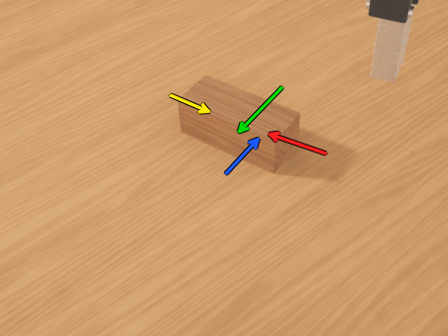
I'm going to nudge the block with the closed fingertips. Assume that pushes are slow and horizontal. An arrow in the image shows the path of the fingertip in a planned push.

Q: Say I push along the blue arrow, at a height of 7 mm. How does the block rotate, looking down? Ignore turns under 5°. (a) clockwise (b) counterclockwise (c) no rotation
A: b
